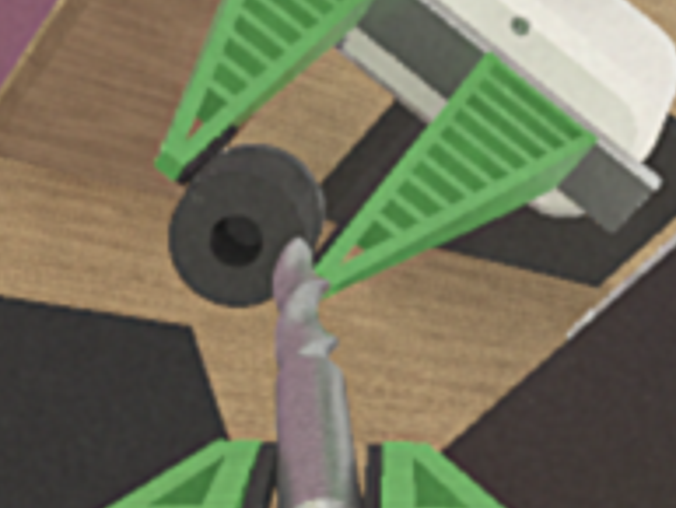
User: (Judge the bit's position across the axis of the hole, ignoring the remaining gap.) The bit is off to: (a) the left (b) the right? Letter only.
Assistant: b

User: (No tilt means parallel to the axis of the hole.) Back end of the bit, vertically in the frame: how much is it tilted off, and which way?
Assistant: 8°, down

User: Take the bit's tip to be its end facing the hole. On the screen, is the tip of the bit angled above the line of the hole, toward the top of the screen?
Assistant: Yes

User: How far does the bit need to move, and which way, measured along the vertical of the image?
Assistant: 1.6 mm toward the top

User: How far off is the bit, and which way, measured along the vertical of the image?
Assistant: 1.6 mm toward the bottom

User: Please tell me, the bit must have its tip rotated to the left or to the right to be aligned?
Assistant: To the right.

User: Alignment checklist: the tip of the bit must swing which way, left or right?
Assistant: right
